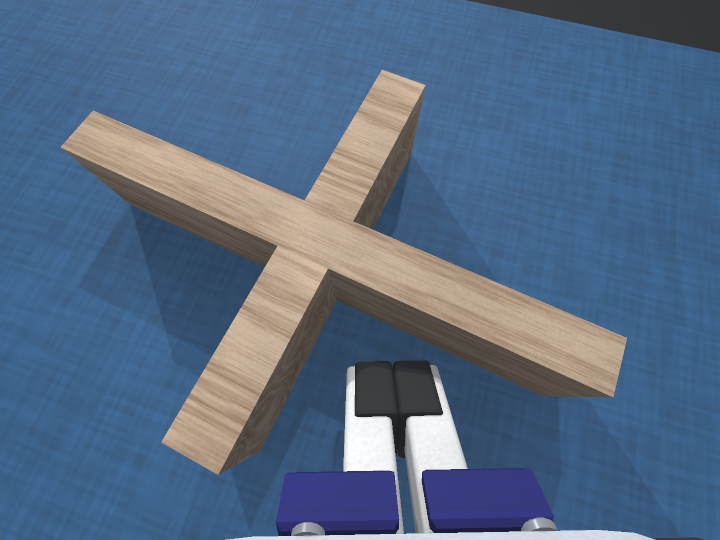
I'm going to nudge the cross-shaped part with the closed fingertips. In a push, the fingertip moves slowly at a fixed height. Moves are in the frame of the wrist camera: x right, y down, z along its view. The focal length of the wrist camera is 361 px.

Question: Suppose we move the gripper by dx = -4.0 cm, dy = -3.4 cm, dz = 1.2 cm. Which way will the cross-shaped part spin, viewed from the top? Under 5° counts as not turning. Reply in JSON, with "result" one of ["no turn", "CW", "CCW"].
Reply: {"result": "CW"}
